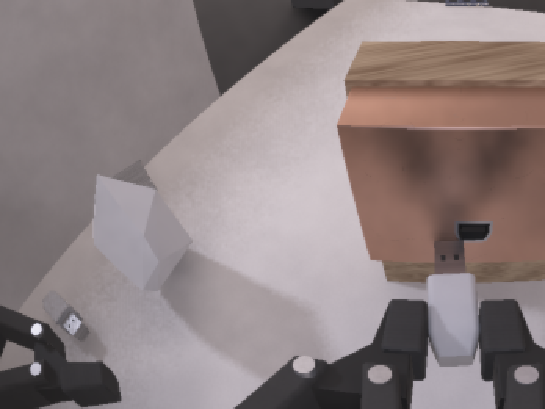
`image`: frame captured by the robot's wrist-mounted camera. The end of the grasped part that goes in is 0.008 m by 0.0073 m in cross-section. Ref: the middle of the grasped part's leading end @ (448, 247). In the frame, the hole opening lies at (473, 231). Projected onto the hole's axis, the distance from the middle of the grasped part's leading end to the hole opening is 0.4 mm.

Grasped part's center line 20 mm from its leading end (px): (452, 311)
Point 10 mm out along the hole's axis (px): (474, 262)
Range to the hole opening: 10.8 cm
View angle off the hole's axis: 52.8°
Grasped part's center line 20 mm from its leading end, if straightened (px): (447, 310)
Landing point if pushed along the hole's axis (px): (448, 246)
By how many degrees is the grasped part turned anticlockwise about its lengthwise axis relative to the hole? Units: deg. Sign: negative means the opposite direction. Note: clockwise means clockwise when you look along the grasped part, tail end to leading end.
0.1
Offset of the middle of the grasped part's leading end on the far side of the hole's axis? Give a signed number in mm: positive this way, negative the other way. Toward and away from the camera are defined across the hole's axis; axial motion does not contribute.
7.1
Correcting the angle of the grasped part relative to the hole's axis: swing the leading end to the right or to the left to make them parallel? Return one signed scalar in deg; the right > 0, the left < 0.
3.3
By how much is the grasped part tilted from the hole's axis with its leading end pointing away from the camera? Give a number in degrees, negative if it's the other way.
-0.9
